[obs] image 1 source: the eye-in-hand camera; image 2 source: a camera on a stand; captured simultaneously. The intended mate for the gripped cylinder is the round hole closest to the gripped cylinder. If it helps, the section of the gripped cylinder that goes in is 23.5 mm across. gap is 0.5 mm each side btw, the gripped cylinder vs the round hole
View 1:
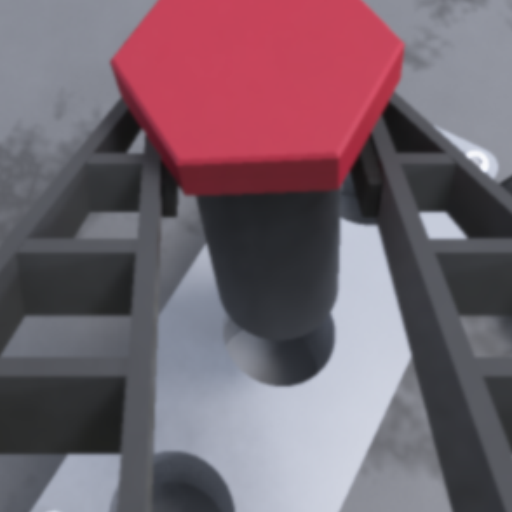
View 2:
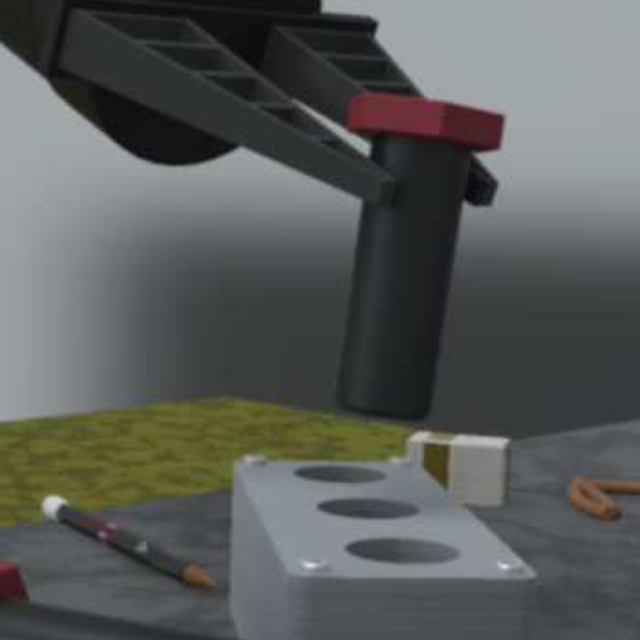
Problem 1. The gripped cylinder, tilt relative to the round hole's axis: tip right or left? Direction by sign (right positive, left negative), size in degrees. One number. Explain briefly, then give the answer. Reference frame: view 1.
Tip at (277, 285)
50 mm back along its center line: (263, 147)
If it were straight, that would be at (307, 154)
The difference has a component of 43.8 px left
At about 6.71 px/mm, that's 43.8 / 6.71 = 6.5 mm
Its top leans asin(6.5 / 50) = 7° that way, so its tip points right
Final answer: 7
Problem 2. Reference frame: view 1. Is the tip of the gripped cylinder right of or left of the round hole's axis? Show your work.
Tip at (277, 285), round hole at (278, 329)
Gap along the axis ≈ 22.6 mm
Pushed straight in, it lands at (268, 325)
Its miss has a component of 10.7 px left
Scale that way ≈ 4.66 px/mm
Offset = 10.7 / 4.66 = 2.3 mm
Final answer: Left
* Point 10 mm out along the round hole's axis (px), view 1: (283, 312)
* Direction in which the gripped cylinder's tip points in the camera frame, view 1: [0.13, 0.60, 0.79]
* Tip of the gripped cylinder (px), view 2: (380, 413)
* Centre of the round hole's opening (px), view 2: (368, 508)
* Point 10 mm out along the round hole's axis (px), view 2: (369, 466)
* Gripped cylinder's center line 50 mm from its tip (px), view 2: (412, 204)
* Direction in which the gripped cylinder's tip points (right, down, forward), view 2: [-0.15, 0.99, 0.03]
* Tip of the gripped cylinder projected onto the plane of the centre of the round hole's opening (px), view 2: (377, 508)
